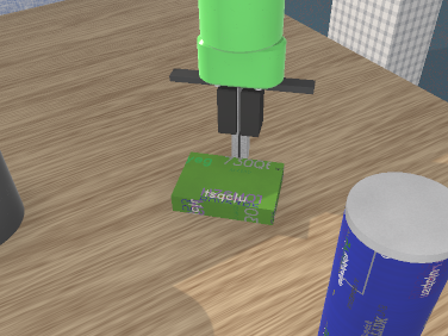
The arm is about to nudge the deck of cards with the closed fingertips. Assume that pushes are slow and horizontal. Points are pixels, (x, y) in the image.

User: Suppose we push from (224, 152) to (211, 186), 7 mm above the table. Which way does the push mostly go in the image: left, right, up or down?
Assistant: down

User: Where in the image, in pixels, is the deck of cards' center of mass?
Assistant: (229, 186)

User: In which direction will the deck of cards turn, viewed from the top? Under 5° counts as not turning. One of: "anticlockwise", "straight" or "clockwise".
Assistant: anticlockwise
